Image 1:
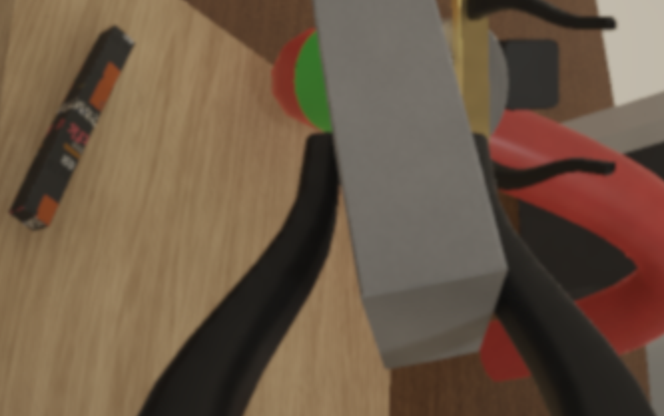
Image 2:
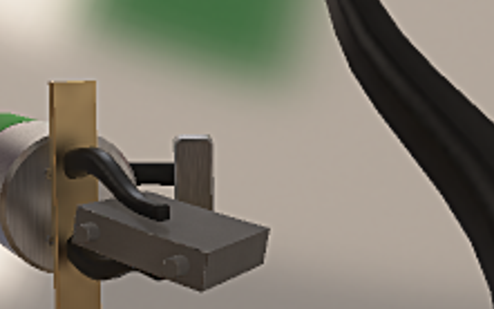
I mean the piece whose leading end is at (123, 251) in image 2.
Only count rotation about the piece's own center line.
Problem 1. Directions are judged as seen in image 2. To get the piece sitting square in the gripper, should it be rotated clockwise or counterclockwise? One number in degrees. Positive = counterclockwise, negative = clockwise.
11
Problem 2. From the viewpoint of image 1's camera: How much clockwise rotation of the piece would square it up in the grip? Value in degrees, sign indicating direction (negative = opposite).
11
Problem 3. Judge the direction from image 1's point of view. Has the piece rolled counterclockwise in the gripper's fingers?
Yes
